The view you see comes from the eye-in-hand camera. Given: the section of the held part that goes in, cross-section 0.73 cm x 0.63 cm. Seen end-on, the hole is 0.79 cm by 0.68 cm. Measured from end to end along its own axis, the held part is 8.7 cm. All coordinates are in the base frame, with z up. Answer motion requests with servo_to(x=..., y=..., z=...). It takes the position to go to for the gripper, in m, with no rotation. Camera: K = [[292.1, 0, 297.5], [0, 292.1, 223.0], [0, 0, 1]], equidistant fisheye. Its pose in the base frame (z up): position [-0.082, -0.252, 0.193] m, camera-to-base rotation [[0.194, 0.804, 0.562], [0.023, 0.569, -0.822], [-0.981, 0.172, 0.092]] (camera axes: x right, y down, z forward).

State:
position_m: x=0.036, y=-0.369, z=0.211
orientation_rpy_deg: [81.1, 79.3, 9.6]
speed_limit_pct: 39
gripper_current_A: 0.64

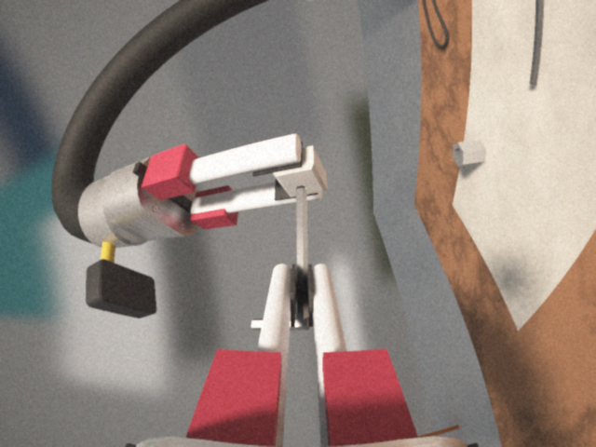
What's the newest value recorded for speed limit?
39%
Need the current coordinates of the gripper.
x=0.036, y=-0.369, z=0.211
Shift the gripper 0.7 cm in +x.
servo_to(x=0.043, y=-0.369, z=0.211)
